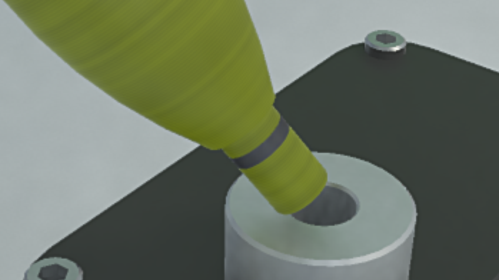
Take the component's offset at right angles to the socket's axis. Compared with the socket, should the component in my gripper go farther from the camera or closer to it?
It should go farther from the camera.
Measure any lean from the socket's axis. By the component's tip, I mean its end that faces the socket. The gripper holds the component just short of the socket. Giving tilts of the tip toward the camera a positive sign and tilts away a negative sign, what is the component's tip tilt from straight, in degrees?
+3°
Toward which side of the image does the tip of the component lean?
Right
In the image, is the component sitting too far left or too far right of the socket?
Left
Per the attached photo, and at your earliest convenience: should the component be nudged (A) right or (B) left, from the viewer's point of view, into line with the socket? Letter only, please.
A
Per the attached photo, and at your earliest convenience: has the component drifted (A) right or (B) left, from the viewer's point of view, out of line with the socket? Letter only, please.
B
